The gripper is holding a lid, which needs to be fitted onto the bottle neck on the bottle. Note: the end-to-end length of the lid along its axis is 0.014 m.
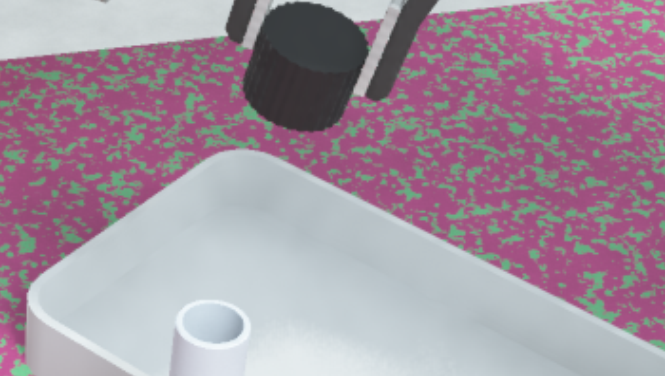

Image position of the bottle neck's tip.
[213, 323]

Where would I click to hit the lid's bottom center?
[293, 95]

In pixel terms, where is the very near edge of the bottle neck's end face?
[209, 347]

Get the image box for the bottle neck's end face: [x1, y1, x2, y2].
[175, 298, 251, 347]

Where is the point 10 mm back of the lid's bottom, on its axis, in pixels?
[309, 53]

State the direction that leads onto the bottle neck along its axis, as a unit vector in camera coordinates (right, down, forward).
[-0.04, 0.74, 0.67]

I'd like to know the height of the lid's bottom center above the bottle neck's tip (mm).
49 mm

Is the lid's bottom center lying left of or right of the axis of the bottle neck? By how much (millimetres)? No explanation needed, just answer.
right, 9 mm

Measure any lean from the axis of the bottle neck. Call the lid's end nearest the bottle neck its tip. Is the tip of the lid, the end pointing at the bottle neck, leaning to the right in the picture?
No

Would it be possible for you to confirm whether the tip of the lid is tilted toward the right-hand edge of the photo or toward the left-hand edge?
It is tilted toward the left-hand edge.

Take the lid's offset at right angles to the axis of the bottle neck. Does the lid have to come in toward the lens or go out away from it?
in

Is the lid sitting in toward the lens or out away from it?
out

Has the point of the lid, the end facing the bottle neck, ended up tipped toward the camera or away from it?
Away from it

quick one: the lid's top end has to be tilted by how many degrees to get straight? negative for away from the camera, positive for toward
-5.8°

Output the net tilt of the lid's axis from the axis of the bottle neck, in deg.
11.6°
